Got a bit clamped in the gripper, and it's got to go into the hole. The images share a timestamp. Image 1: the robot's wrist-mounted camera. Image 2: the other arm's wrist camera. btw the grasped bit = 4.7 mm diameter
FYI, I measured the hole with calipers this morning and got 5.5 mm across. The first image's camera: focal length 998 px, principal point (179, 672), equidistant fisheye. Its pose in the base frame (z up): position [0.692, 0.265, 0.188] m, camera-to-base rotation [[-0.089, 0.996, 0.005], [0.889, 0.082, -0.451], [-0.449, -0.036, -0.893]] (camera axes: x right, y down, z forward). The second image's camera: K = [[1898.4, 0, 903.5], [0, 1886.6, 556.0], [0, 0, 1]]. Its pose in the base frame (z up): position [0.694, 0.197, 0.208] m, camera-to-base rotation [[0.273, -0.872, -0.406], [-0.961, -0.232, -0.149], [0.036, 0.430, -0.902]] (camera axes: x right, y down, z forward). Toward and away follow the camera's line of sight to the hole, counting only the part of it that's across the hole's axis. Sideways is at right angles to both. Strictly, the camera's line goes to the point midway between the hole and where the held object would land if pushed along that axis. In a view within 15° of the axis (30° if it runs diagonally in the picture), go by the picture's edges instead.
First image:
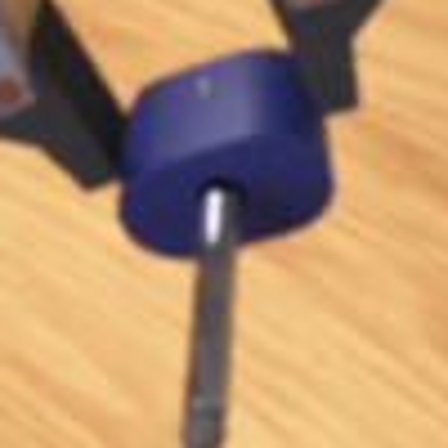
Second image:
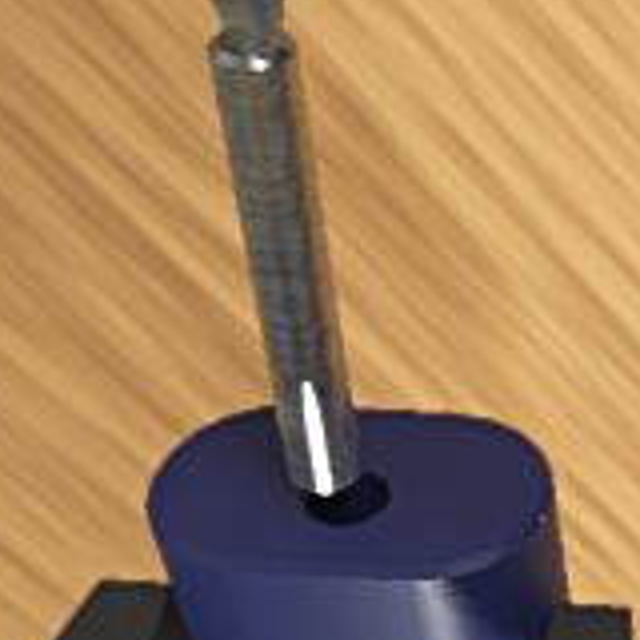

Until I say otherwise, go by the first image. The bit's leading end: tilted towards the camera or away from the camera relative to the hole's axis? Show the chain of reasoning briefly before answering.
If it were straight, the bit would be seen about 38° from end-on
It's seen about 41° from end-on
Its tail end leans 41 - 38 = 3° away from the camera, so its leading end points towards the camera
Answer: Towards
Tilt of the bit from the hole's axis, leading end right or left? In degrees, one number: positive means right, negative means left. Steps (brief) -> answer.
Leading end at (221, 204)
30 mm back along its center line: (206, 402)
If it were straight, that would be at (219, 395)
The difference has a component of 13.4 px left
At about 10.31 px/mm, that's 13.4 / 10.31 = 1.3 mm
Its tail end leans asin(1.3 / 30) = 2° that way, so its leading end points right
Answer: 2
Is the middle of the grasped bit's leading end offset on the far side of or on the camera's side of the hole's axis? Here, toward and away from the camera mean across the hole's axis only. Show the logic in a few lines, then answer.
The first image: leading end at (221, 204), hole at (220, 197)
The second image: leading end at (326, 473), hole at (346, 493)
Let g be the gap along the axis, d the offset away from the first image's camera, and s the offset to the right in the first image
s ≈ 0.0 mm
In the first image it looks 0.8 mm out along the axis: 0.62 g + 0.79 d = 0.8
In the second image it looks -0.9 mm across the axis (right is positive): 0.72 d - 0.7 s = -0.9
Solving: g = 2.9 mm, d = -1.2 mm
Answer: Camera's side
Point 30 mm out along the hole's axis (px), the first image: (219, 381)
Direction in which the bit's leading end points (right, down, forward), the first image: [0.07, -0.92, 0.38]
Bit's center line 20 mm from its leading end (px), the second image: (282, 219)
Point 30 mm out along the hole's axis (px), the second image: (249, 106)
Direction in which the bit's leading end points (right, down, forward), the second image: [-0.09, 0.70, 0.71]
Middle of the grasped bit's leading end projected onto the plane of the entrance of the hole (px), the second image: (334, 505)
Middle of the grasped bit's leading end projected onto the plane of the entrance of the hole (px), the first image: (221, 189)
